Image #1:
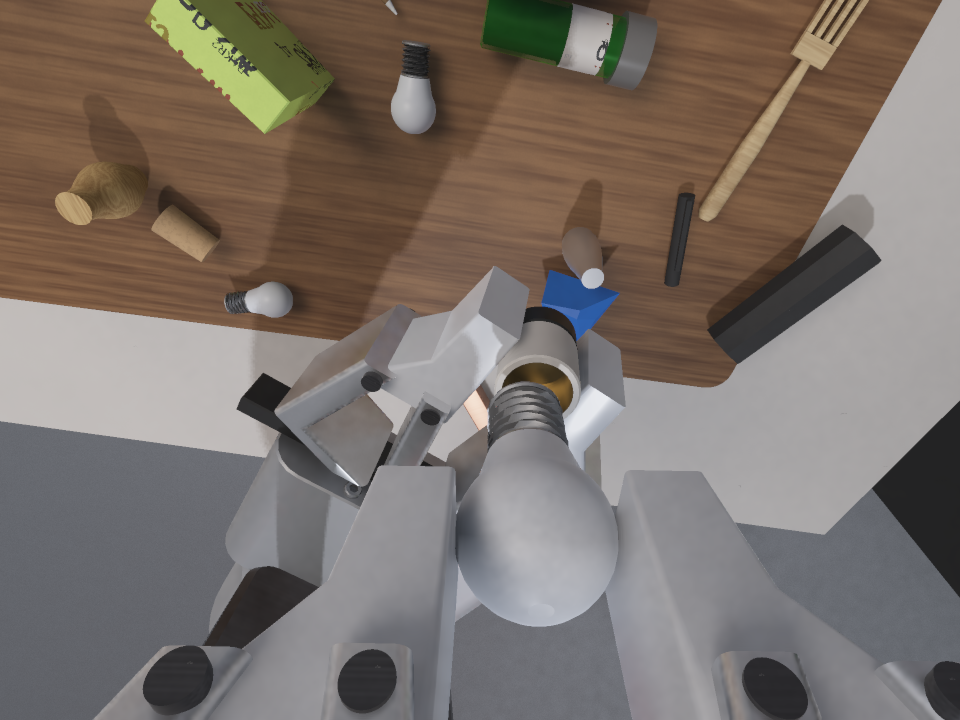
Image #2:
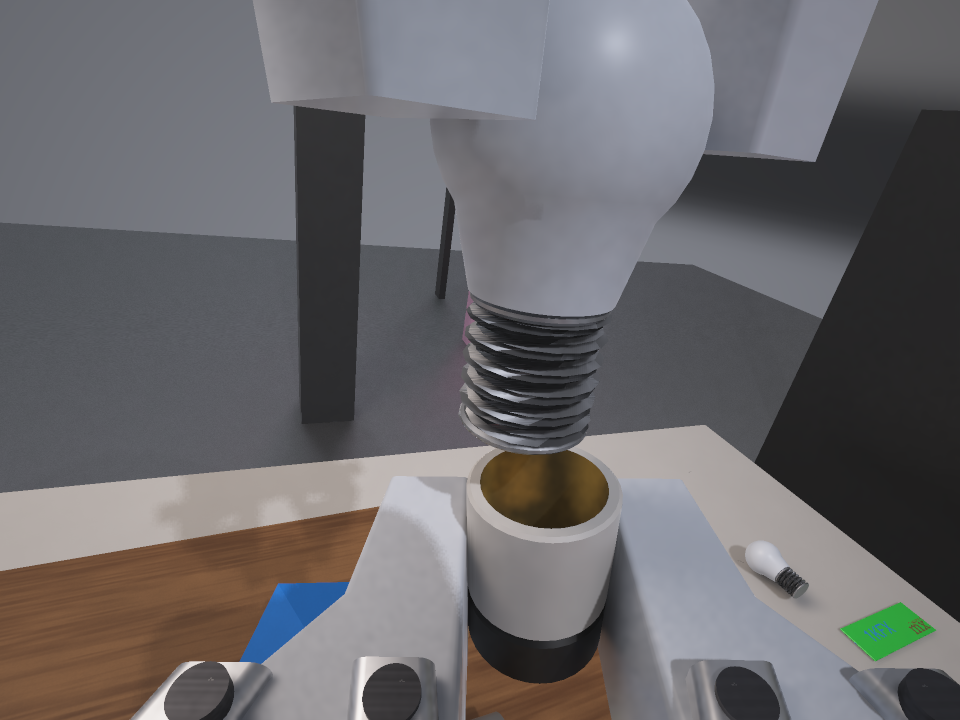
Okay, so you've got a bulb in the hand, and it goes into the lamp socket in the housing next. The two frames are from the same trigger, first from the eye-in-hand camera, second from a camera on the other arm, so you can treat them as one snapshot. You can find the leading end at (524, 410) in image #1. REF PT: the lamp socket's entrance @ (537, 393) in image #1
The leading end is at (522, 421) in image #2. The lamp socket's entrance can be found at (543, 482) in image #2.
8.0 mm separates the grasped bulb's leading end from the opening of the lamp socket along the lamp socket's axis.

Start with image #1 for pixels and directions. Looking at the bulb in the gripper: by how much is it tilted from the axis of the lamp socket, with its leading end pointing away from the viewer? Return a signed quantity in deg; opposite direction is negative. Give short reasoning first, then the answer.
If it were straight, the bulb would be seen about 37° from end-on
It's seen about 37° from end-on
Its back end leans 37 - 37 = 0°
Answer: 0
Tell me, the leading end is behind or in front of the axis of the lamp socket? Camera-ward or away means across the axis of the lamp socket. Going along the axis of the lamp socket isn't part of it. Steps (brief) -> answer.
Image #1: leading end at (524, 410), lamp socket at (537, 393)
Image #2: leading end at (522, 421), lamp socket at (543, 482)
Let g be the gap along the axis, d the offset away from image #1's camera, and s the offset to the right in image #1
s ≈ -2.3 mm
In image #1 it looks 3.3 mm out along the axis: 0.57 g + 0.82 d + 0.02 s = 3.3
In image #2 it looks 6.0 mm out along the axis: 0.78 g - 0.47 d + 0.42 s = 6.0
Solving: g = 8.0 mm, d = -1.5 mm
Answer: In front
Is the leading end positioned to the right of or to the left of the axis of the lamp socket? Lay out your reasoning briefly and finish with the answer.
Leading end at (524, 410), lamp socket at (537, 393)
Gap along the axis ≈ 8.0 mm
Pushed straight in, it lands at (526, 386)
Its miss has a component of 11.3 px to the left
Scale that way ≈ 4.99 px/mm
Offset = 11.3 / 4.99 = 2.3 mm
Answer: Left
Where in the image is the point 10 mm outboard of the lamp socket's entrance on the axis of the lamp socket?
(535, 423)
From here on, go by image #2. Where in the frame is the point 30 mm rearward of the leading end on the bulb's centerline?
(568, 103)
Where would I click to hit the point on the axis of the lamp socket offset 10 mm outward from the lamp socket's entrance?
(549, 405)
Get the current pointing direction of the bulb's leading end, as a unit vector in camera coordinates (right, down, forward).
[-0.09, 0.91, 0.40]
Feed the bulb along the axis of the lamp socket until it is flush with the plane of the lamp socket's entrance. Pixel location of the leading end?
(519, 481)
